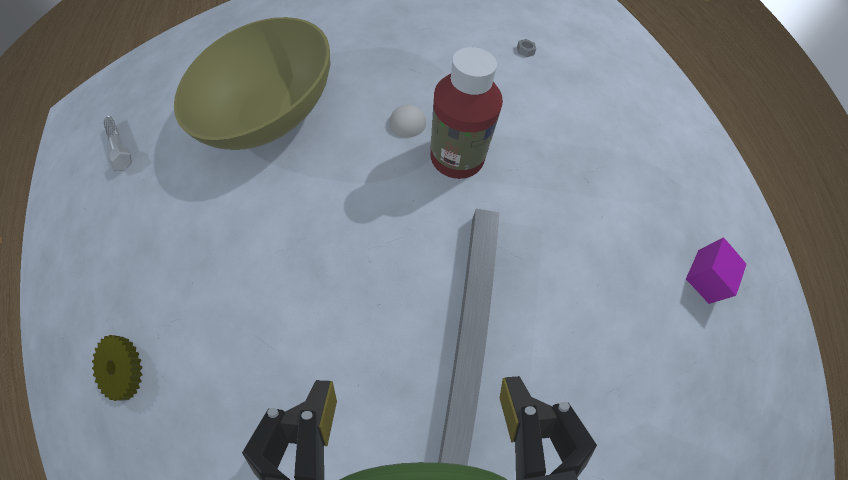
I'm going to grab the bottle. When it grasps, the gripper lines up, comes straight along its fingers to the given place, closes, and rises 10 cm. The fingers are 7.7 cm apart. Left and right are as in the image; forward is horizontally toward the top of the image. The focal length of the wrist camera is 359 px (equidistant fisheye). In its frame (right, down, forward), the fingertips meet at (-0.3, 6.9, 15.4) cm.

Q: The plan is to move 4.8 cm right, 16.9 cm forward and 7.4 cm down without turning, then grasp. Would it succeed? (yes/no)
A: no
